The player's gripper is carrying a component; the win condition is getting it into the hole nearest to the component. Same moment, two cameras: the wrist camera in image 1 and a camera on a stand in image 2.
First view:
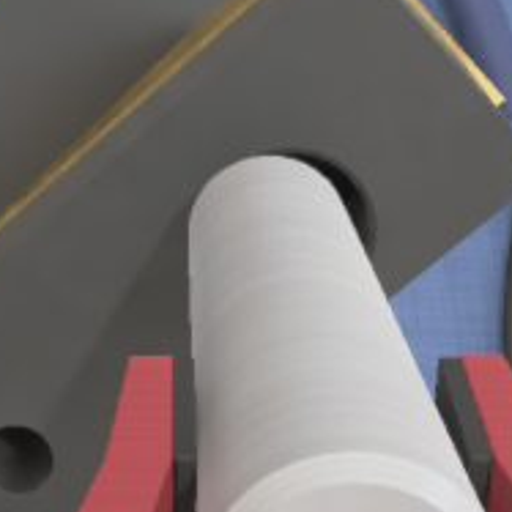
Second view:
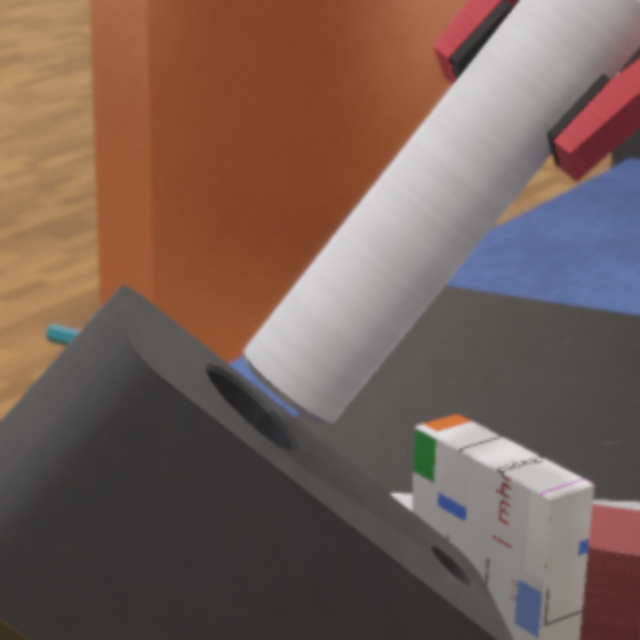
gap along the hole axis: 9 mm
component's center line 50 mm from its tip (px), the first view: (290, 330)
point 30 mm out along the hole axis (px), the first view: (290, 282)
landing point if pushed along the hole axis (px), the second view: (259, 418)
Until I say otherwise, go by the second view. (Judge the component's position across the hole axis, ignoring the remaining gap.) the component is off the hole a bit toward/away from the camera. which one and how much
toward, 4 mm
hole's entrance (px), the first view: (291, 230)
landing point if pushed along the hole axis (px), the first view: (268, 216)
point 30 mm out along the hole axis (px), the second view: (336, 317)
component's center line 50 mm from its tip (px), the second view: (417, 225)
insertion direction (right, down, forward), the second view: [-0.67, 0.70, 0.25]
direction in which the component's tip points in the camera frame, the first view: [0.03, -0.21, 0.98]
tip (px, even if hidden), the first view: (267, 230)
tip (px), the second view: (284, 391)
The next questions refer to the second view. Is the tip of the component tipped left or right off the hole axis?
right
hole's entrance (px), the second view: (252, 407)
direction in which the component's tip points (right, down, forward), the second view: [-0.61, 0.76, 0.22]
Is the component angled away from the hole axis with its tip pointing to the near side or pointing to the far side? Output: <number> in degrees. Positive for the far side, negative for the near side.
-2
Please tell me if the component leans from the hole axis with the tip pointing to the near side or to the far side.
near side
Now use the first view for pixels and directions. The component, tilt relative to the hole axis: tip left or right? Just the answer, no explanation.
left
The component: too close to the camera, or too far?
Too close
